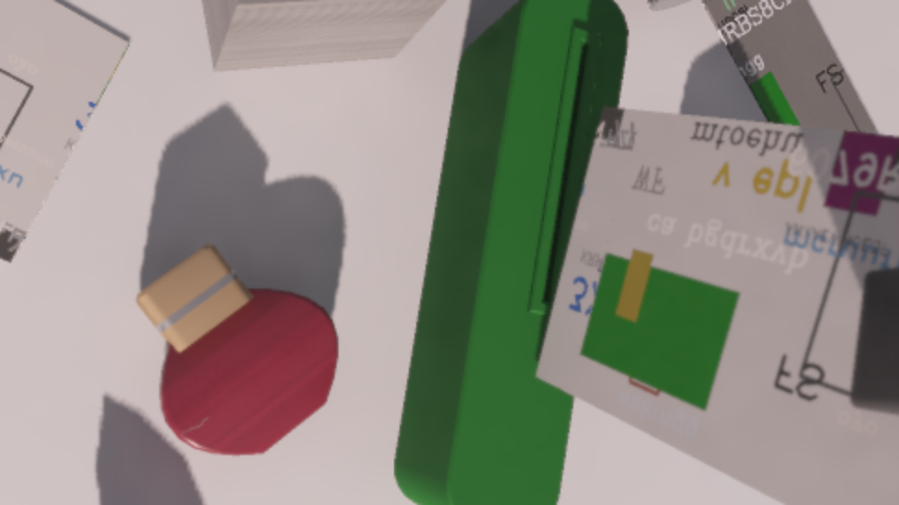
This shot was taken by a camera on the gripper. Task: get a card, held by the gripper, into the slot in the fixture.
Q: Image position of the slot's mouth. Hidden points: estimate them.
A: (567, 171)

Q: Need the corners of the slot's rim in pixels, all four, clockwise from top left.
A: (583, 46), (589, 48), (550, 297), (544, 296)

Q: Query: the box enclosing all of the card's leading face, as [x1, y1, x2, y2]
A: [536, 113, 604, 369]

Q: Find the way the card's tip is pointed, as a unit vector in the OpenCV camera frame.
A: [-0.48, -0.29, 0.83]

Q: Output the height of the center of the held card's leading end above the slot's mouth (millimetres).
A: 7 mm

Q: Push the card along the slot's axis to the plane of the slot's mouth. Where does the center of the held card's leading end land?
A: (553, 249)

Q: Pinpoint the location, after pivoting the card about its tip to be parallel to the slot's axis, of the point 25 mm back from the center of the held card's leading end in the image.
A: (636, 228)

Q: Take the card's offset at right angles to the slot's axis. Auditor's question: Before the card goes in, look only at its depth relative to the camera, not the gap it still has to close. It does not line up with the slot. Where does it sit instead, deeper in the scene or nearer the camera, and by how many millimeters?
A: Nearer the camera, 8 mm

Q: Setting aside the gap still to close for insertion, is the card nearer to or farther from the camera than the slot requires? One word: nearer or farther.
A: nearer

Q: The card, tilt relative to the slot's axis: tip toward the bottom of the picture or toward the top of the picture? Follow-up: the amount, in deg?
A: up, 20°

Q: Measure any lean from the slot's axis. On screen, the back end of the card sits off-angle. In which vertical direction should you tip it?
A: Up

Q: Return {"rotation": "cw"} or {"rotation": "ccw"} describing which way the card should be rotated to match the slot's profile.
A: {"rotation": "cw"}

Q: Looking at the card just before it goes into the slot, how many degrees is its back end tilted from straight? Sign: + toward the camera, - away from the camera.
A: -6°

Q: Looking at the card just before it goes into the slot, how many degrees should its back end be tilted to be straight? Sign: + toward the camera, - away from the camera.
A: +6°

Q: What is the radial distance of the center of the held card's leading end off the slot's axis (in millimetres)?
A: 17 mm
